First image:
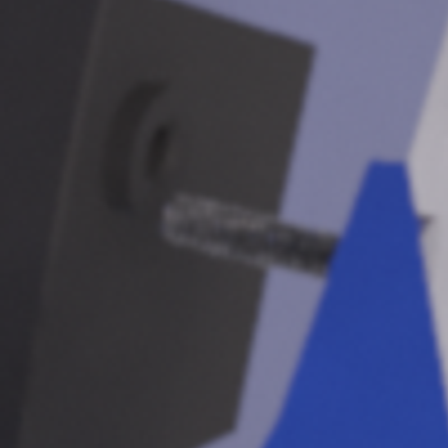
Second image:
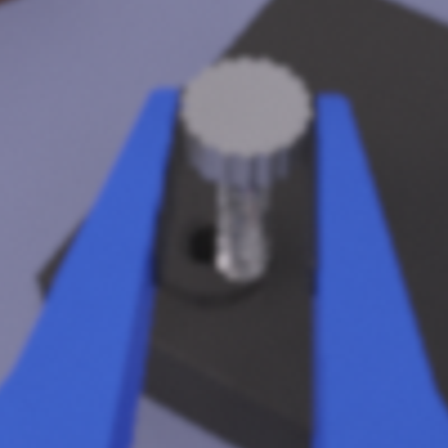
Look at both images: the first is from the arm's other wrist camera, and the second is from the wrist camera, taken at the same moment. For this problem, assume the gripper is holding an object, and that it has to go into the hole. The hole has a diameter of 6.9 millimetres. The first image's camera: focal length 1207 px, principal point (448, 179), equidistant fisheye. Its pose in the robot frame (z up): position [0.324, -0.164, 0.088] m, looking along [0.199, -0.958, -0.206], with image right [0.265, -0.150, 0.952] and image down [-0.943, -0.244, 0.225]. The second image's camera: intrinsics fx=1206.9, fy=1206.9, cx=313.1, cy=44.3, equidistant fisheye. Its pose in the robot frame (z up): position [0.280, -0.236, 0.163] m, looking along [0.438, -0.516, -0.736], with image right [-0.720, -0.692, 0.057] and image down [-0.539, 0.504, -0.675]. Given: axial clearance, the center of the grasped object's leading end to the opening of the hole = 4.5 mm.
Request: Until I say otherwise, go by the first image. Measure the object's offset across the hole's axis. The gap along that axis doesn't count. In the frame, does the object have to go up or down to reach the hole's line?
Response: It has to go up in the frame.
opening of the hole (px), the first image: (163, 153)
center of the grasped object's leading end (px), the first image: (173, 218)
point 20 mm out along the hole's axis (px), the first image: (313, 190)
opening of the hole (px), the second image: (210, 240)
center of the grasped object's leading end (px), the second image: (242, 262)
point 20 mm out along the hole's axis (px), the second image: (209, 152)
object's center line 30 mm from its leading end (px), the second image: (245, 112)
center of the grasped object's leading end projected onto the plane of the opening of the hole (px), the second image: (242, 279)
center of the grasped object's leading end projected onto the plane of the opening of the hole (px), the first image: (141, 209)
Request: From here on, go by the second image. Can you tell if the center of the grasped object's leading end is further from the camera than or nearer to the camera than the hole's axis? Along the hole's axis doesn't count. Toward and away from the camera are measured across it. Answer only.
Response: nearer
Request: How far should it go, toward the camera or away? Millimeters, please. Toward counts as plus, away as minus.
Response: -6.3 mm
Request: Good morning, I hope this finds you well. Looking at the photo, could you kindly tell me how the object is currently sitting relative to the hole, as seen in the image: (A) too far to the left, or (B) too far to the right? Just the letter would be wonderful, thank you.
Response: B
